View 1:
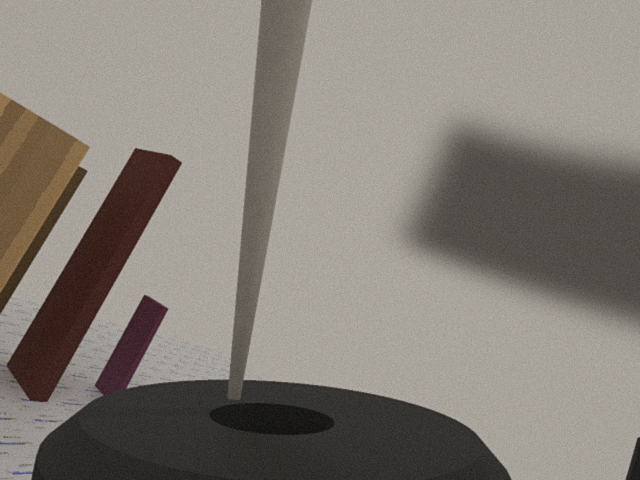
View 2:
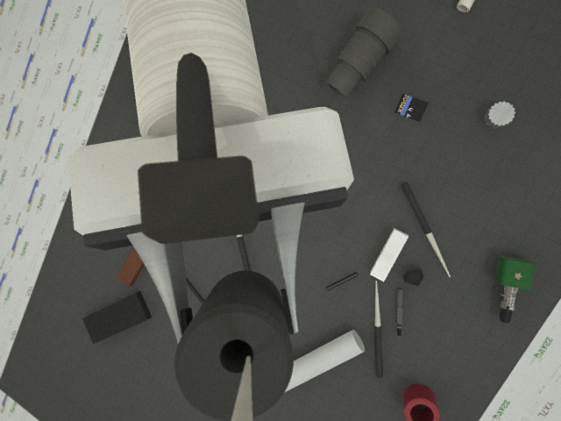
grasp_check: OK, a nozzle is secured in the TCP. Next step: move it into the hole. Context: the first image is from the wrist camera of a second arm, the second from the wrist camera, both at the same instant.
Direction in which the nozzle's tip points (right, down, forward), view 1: [-0.10, 0.98, -0.19]
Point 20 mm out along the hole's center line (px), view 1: (294,226)
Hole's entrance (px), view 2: (236,356)
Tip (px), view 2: (248,357)
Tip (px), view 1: (233,398)
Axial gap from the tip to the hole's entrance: 1.3 mm
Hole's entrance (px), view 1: (272,416)
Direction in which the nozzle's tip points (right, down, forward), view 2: [-0.07, -0.02, 1.00]

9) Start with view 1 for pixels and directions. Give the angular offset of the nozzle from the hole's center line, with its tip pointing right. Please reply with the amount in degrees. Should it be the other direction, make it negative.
0
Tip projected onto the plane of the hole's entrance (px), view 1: (232,411)
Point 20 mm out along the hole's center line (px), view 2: (232,381)
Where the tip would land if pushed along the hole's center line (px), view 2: (248,356)
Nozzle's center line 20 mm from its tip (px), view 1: (258,213)

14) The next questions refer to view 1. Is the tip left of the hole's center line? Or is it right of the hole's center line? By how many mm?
4.2 mm left

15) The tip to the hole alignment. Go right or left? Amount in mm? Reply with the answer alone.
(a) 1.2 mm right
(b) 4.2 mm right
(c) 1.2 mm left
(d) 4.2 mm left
b

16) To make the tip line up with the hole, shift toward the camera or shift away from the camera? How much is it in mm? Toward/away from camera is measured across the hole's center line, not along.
1.3 mm toward
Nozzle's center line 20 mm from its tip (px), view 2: (245,384)

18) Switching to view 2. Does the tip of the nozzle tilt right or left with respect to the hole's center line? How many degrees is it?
0°

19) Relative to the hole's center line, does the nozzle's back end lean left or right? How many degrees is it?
0°

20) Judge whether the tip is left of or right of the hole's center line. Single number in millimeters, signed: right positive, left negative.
4.4

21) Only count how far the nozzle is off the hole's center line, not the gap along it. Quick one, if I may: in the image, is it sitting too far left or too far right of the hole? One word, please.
right
